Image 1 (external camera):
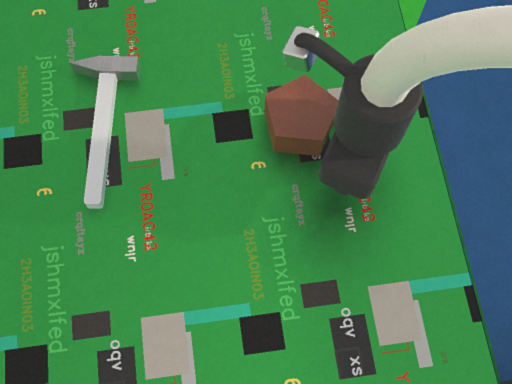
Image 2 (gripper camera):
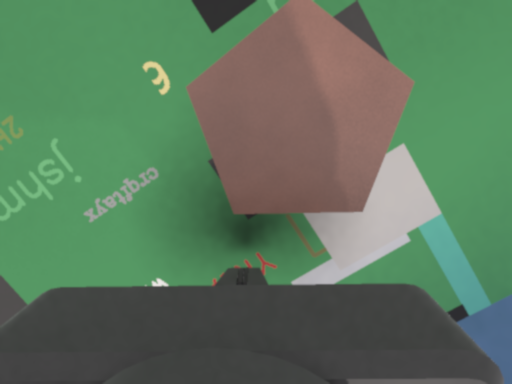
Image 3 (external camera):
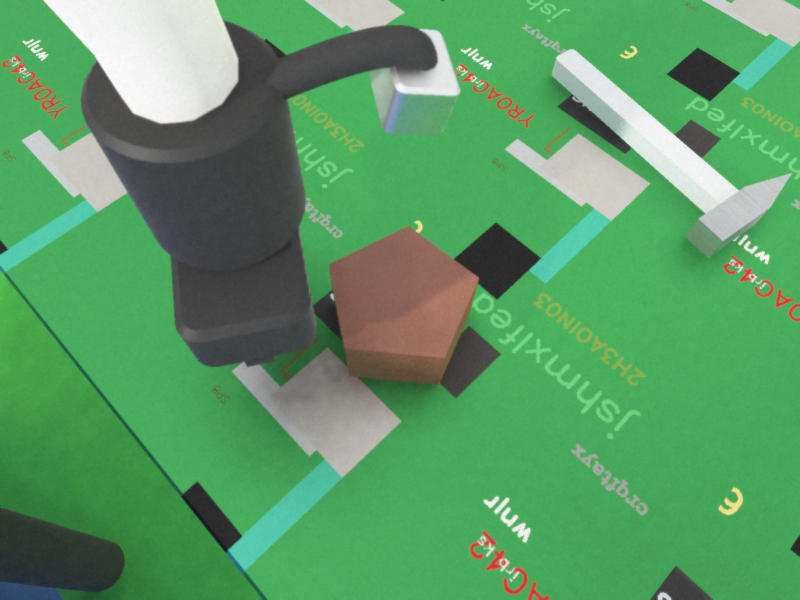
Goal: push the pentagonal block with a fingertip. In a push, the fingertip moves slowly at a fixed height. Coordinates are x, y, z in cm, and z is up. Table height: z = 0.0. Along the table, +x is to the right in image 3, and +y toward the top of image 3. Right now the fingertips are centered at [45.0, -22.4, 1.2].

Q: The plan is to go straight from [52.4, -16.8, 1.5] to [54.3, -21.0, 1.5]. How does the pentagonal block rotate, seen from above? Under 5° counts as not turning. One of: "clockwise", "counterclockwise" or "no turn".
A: clockwise
